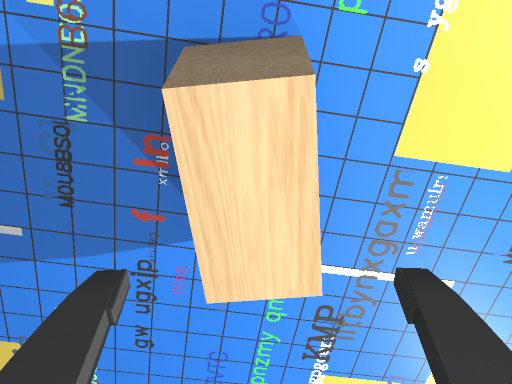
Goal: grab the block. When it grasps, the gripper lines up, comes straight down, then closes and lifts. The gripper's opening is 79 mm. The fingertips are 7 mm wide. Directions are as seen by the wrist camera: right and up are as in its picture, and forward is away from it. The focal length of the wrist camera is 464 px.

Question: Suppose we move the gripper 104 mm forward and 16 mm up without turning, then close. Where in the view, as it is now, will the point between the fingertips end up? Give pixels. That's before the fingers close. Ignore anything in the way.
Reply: (258, 209)

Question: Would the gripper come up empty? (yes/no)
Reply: no
